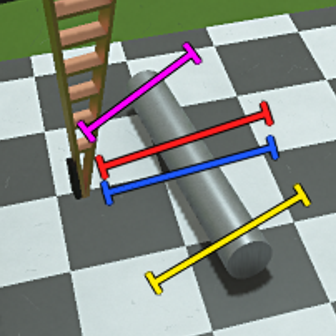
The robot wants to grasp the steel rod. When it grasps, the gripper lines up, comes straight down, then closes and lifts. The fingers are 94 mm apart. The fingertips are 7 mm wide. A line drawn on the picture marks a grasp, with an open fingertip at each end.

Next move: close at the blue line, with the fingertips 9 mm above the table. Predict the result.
It's held firmly, and lifts cleanly.
